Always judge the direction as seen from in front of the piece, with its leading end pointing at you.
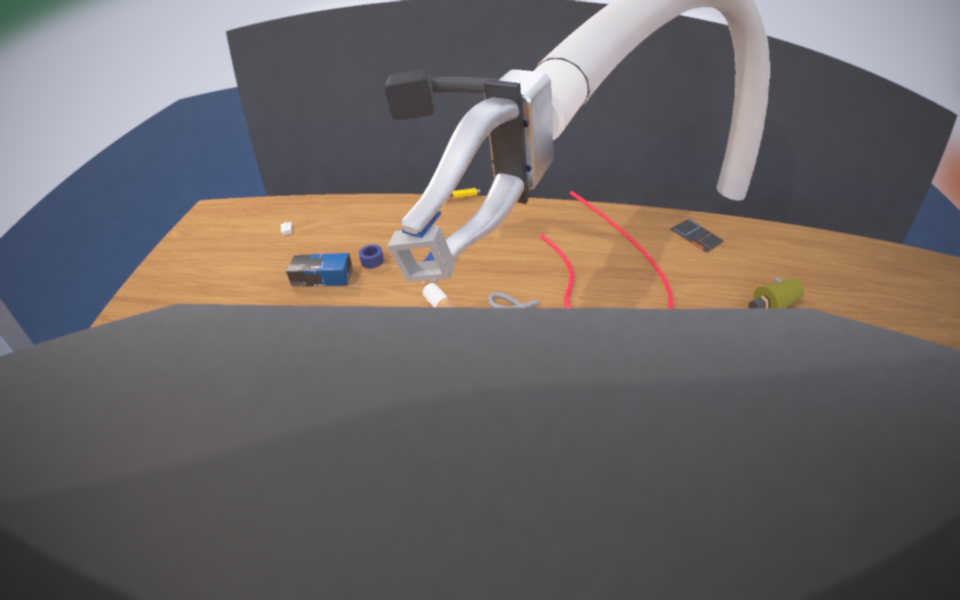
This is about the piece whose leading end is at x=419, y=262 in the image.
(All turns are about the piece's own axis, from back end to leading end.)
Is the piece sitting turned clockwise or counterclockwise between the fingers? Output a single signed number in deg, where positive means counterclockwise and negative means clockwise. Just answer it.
+10.7
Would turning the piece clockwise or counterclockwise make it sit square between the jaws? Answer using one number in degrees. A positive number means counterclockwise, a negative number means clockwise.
-10.7
